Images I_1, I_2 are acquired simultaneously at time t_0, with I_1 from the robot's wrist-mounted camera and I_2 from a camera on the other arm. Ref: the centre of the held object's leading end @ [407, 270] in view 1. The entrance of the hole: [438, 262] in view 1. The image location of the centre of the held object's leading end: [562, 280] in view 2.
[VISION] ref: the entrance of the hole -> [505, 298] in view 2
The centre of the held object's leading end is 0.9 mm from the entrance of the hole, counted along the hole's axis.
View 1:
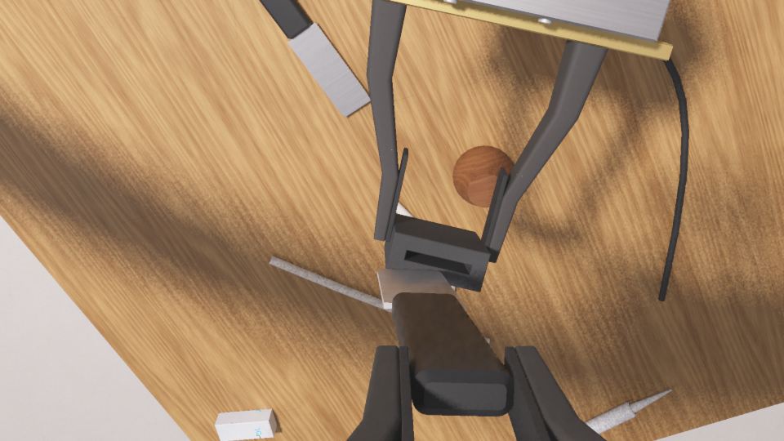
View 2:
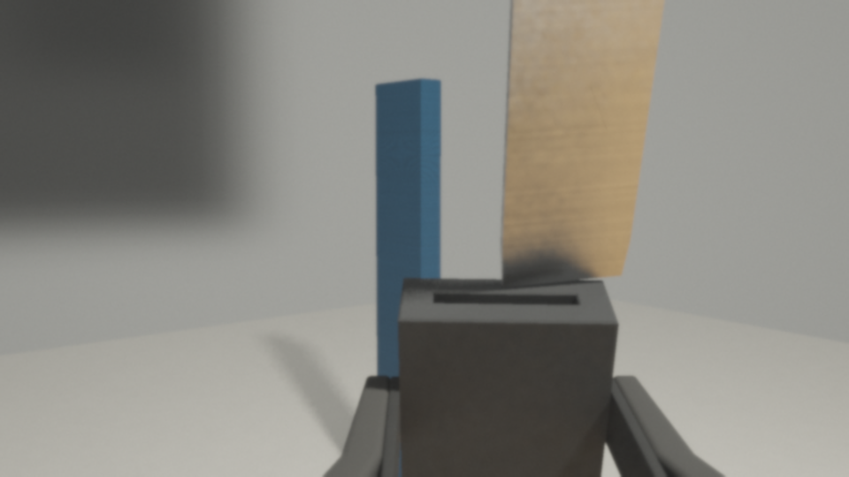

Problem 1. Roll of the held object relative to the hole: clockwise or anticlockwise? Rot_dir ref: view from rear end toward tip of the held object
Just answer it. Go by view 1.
Anticlockwise
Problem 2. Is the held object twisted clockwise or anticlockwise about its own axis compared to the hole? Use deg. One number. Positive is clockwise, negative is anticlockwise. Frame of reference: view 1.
-11
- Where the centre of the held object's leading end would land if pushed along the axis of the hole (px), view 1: [407, 269]
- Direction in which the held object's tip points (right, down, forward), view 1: [-0.05, -0.10, 0.99]
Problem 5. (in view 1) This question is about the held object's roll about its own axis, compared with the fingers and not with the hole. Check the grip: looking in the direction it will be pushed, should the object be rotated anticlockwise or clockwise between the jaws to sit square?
It should be rotated anticlockwise between the jaws.
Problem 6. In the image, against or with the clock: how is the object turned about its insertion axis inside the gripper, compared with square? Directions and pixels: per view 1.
with the clock
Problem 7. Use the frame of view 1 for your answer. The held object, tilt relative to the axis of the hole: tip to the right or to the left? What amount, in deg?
3 deg left
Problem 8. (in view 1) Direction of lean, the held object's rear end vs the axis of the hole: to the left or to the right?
Right
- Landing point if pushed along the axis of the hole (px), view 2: [561, 284]
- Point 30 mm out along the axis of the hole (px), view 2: [512, 137]
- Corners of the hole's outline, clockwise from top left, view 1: [406, 250], [472, 265], [469, 275], [404, 260]
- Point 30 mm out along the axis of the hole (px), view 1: [446, 284]
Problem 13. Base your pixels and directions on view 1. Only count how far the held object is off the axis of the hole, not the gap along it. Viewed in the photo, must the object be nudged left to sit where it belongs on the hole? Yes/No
No
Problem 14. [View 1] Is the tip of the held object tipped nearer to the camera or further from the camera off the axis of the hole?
Further
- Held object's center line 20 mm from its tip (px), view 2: [571, 183]
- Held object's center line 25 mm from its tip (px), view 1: [413, 282]
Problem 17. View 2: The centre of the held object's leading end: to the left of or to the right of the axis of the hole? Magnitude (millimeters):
10.1 mm right
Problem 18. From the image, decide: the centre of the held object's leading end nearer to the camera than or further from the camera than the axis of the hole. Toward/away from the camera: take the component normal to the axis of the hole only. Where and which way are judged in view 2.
Further
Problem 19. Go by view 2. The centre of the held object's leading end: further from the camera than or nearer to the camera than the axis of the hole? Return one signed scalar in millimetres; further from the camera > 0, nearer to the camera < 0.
6.7
